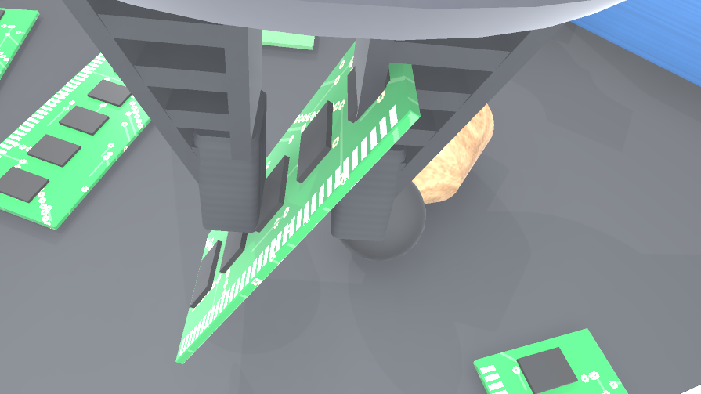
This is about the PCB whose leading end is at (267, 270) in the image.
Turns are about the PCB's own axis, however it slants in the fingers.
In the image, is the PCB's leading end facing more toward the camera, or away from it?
toward
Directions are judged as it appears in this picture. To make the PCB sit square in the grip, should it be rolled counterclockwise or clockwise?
counterclockwise
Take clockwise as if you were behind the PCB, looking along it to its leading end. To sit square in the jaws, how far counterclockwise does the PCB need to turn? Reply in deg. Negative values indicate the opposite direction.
-28
